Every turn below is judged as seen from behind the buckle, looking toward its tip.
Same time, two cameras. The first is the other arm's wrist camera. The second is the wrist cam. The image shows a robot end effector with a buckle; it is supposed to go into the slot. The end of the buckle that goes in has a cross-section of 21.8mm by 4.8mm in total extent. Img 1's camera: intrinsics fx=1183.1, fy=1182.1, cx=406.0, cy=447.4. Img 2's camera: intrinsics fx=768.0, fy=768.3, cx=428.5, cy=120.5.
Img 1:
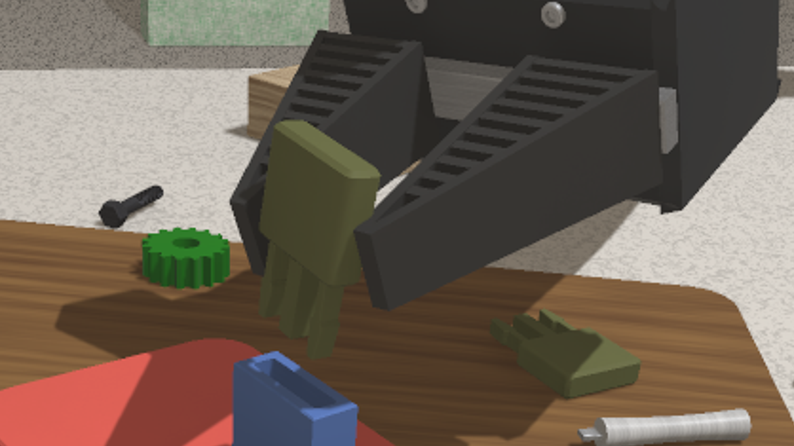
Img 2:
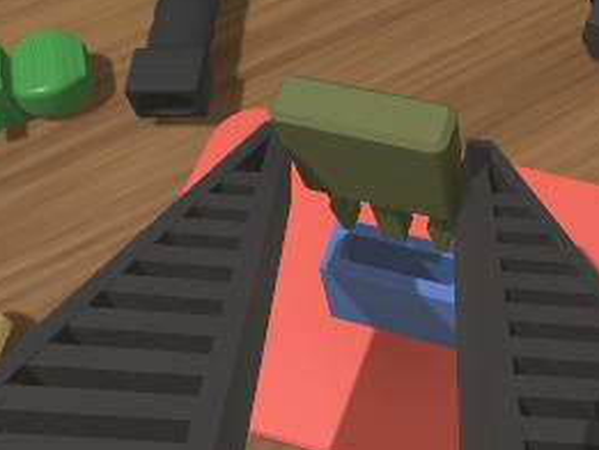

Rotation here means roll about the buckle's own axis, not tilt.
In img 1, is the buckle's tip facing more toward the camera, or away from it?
away

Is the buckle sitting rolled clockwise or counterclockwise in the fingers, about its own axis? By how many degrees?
clockwise, 14°
